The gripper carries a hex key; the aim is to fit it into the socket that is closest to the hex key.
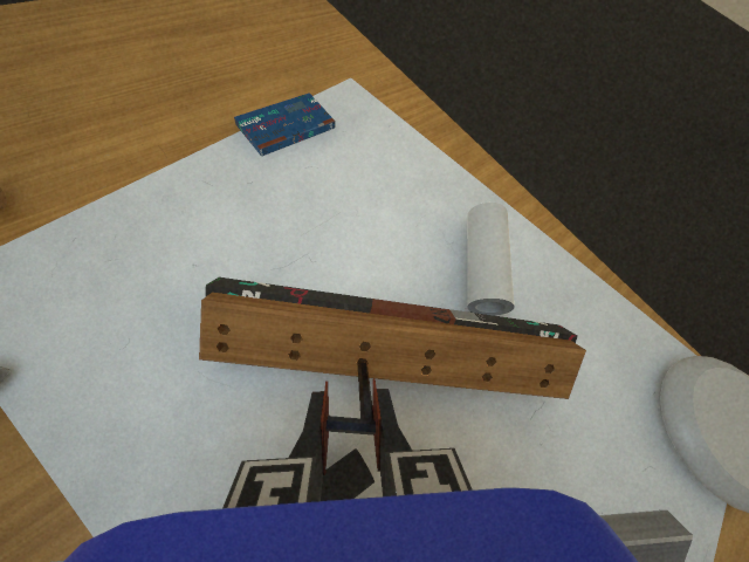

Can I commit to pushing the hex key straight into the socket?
Yes. It's lined up and straight, so guide it straight in.
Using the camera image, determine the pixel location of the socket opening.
[362, 363]
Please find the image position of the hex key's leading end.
[362, 366]
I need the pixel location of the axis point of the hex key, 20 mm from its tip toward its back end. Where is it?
[365, 394]
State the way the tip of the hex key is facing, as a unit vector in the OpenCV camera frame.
[-0.10, -0.26, 0.96]
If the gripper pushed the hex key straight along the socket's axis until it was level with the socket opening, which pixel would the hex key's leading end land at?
[362, 363]
